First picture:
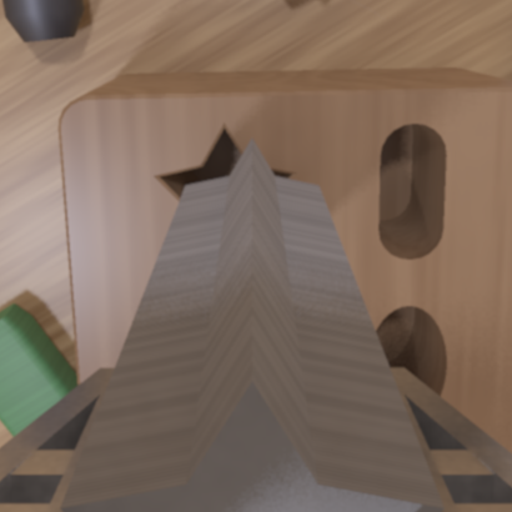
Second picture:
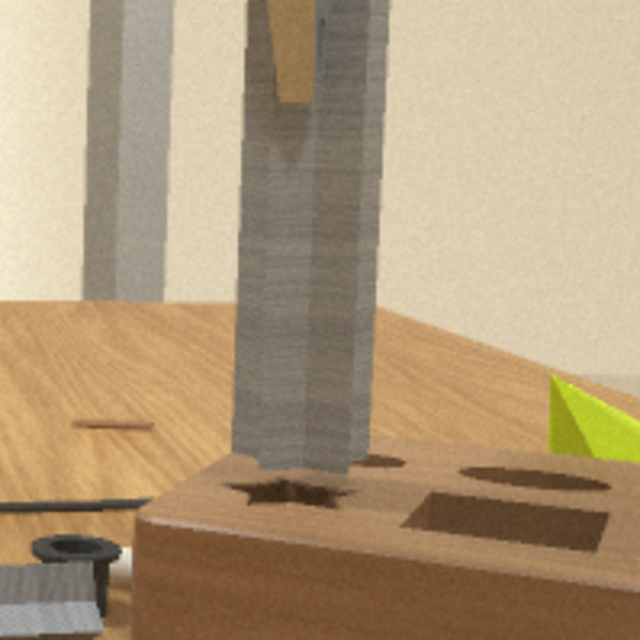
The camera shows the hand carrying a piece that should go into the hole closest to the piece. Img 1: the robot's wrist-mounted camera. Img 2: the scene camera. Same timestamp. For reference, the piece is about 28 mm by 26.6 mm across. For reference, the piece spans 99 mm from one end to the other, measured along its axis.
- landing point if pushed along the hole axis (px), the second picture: (299, 487)
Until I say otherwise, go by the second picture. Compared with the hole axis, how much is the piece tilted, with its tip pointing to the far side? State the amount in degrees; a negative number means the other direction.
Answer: 1
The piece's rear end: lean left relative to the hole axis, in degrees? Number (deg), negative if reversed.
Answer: 0
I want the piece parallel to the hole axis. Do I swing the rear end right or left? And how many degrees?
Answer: 0 degrees
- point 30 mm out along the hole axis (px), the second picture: (295, 349)
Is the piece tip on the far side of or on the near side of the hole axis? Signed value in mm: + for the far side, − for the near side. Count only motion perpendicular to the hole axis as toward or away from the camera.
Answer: 5.3
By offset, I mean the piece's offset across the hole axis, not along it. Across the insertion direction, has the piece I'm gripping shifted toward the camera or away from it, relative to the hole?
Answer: It has shifted away from the camera.
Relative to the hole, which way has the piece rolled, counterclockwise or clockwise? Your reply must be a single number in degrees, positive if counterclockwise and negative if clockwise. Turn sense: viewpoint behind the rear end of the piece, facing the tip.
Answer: -1
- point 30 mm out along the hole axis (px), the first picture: (223, 240)
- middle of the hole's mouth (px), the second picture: (289, 492)
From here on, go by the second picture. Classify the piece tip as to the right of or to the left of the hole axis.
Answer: right
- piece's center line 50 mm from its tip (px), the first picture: (252, 300)
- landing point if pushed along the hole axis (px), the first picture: (251, 199)
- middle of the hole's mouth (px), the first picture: (226, 197)
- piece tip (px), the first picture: (252, 206)
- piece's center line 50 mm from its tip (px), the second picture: (310, 221)
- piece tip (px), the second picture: (300, 460)
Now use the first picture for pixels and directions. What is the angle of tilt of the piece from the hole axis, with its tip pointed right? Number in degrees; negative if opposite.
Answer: 1
